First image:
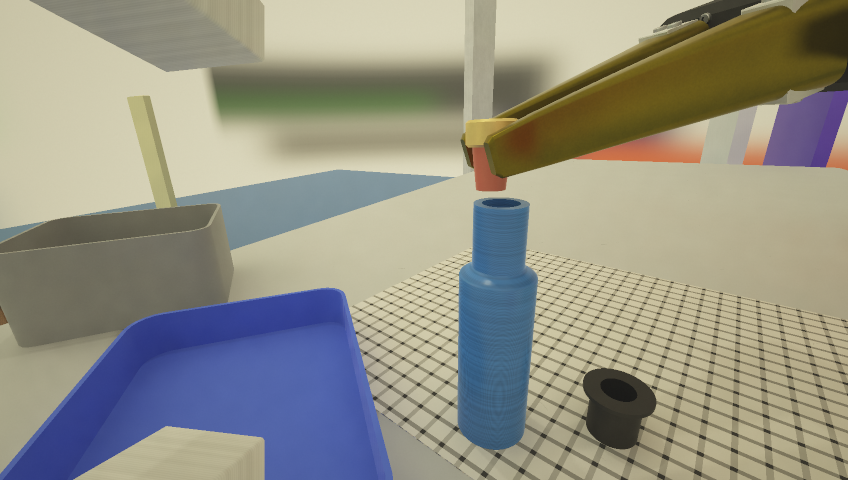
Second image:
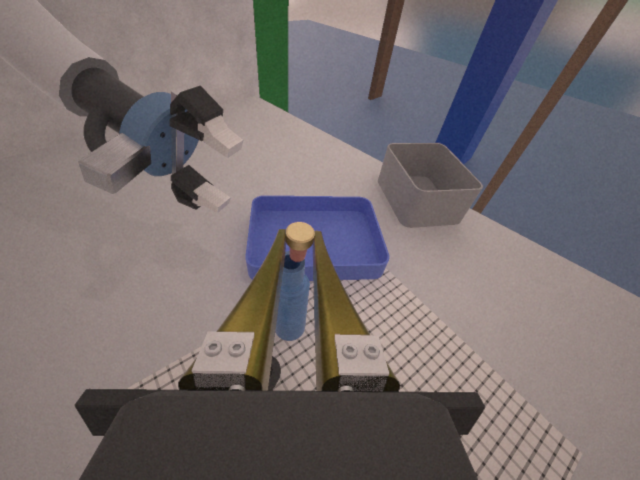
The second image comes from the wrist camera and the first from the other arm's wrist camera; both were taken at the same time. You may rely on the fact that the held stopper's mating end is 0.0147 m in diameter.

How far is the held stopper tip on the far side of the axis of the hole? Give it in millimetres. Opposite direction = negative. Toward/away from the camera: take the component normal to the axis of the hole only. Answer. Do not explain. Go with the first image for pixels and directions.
3

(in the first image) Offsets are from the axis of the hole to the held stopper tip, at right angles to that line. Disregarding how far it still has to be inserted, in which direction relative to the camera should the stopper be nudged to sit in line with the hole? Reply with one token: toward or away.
toward

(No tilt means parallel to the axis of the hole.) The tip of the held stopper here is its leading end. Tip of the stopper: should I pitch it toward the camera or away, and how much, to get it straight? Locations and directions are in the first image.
Away, 3°

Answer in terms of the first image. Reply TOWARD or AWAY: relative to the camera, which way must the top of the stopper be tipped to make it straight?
TOWARD
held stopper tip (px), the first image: (490, 189)
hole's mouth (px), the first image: (501, 203)
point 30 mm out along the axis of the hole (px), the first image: (505, 124)
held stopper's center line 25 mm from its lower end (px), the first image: (491, 125)
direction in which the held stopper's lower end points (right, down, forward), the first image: [0.03, 0.96, 0.28]
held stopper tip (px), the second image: (297, 255)
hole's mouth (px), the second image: (291, 261)
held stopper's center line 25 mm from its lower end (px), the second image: (300, 233)
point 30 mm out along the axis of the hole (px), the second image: (291, 235)
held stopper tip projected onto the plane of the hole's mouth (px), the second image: (297, 259)
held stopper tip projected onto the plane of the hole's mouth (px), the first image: (490, 200)
